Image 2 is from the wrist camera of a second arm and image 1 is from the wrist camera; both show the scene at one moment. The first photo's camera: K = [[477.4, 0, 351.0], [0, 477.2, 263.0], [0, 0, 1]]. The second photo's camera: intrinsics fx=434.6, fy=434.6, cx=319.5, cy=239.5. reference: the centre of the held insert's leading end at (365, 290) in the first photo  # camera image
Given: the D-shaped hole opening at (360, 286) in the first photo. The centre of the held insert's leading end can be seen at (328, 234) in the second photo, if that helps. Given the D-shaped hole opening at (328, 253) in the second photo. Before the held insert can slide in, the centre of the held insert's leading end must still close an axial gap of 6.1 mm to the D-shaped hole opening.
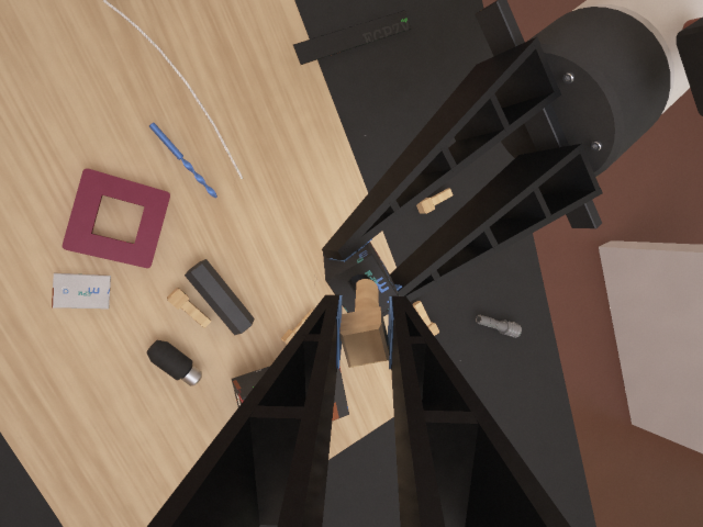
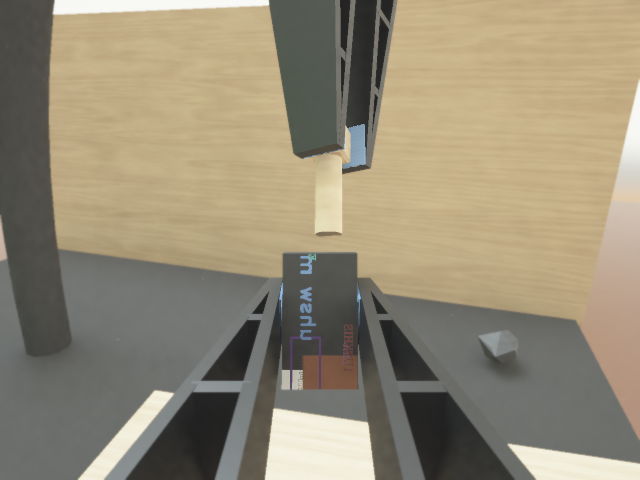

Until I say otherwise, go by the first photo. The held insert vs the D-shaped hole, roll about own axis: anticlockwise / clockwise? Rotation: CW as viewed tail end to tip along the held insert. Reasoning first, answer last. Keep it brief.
Across its tip, its midline runs from (356, 292) to (375, 288)
Matched to the D-shaped hole, that would run from (357, 294) to (374, 285)
So it's rolled about 18° clockwise
=> clockwise

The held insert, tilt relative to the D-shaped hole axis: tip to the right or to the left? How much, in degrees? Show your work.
Tip at (365, 290)
30 mm back along its center line: (365, 333)
If it were straight, that would be at (377, 327)
The difference has a component of 13.2 px to the left
At about 3.34 px/mm, that's 13.2 / 3.34 = 4.0 mm
Its tail end leans asin(4.0 / 30) = 8° that way, so its tip points to the right
=> 8° right

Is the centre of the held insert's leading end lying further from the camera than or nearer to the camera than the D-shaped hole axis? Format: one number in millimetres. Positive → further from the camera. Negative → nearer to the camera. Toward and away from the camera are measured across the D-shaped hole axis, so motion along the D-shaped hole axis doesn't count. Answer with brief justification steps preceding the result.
The first photo: tip at (365, 290), D-shaped hole at (360, 286)
The second photo: tip at (328, 234), D-shaped hole at (328, 253)
Let g be the gap along the axis, d the offset away from the first photo's camera, and s the offset to the right in the first photo
s ≈ 1.6 mm
In the first photo it looks 1.9 mm out along the axis: 0.37 g + 0.93 d - 0.01 s = 1.9
In the second photo it looks 6.2 mm out along the axis: 1.0 g - 0.01 d + 0.04 s = 6.2
Solving: g = 6.1 mm, d = -0.4 mm
=> -0.4

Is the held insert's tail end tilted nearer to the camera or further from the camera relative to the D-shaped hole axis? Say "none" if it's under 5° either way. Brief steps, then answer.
If it were straight, the held insert would be seen about 23° from end-on
It's seen about 25° from end-on
Its tail end leans 25 - 23 = 2° further from the camera, so its tip points nearer to the camera
=> none

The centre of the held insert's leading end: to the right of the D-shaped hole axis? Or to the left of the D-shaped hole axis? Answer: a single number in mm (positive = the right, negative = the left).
1.6

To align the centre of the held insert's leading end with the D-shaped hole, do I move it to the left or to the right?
left
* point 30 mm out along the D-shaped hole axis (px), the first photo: (369, 321)
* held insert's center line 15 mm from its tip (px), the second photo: (328, 190)
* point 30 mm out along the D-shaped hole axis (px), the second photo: (328, 163)
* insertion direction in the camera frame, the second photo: [0.00, 1.00, -0.07]
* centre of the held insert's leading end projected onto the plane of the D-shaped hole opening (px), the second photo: (328, 252)
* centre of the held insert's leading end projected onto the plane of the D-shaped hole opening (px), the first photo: (363, 284)
